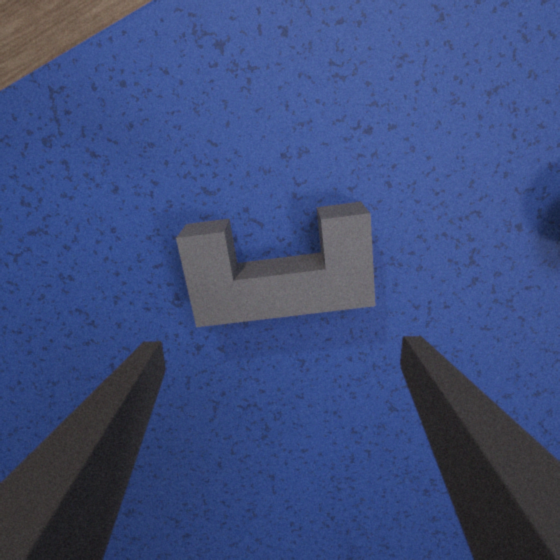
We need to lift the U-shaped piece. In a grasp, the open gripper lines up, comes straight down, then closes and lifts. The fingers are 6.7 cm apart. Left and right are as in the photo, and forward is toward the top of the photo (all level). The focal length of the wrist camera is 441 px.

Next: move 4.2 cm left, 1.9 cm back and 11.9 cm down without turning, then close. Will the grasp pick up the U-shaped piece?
No.

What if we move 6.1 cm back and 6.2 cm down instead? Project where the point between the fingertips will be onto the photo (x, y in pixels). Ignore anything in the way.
[280, 394]

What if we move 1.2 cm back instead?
[282, 386]

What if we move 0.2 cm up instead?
[282, 357]

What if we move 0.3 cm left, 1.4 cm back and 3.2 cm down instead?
[272, 339]
